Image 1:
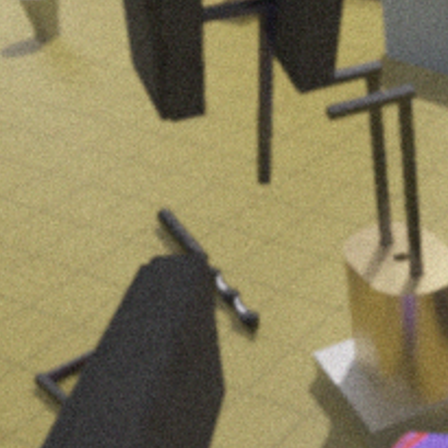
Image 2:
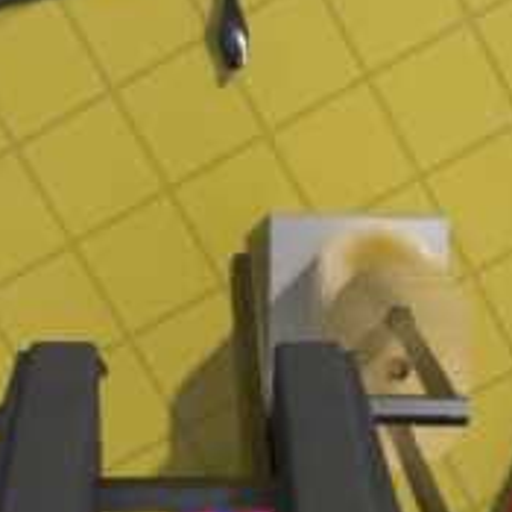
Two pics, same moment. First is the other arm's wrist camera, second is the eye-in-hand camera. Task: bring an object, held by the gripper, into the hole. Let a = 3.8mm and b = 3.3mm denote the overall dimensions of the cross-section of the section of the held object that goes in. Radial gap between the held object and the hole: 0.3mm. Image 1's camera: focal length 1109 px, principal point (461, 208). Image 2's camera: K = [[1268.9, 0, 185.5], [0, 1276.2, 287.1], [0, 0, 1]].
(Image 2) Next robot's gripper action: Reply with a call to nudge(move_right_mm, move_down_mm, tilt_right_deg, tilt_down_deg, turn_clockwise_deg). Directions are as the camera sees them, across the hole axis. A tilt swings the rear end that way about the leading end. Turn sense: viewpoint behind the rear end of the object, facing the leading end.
nudge(24.8, 20.6, -2, -17, 0)
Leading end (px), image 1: (264, 181)
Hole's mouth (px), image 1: (401, 257)
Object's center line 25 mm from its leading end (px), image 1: (265, 99)
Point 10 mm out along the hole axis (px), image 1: (398, 221)
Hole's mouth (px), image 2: (397, 369)
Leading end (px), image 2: (242, 262)
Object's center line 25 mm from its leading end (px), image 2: (250, 361)
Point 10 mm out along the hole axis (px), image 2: (406, 387)
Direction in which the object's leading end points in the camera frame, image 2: [0.00, -0.50, 0.87]
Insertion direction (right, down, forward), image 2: [0.03, -0.21, 0.98]
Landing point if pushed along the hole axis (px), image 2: (240, 238)
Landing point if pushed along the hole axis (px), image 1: (273, 249)
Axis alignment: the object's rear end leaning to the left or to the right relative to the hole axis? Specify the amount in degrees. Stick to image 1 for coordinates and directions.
Right, 8°
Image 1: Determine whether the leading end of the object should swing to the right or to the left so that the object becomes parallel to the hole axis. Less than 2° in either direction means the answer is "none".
Right
